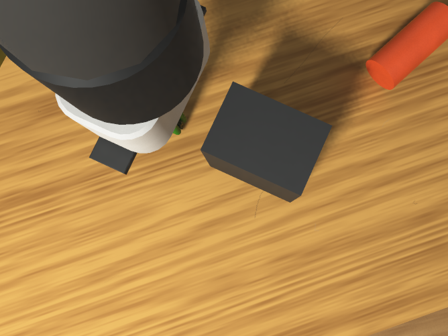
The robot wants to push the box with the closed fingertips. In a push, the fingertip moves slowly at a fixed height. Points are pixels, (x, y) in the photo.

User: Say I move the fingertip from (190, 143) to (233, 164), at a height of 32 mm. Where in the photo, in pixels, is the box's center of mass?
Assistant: (264, 148)

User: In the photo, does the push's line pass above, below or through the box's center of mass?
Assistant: Below it

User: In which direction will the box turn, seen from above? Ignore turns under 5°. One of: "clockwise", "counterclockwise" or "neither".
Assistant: counterclockwise
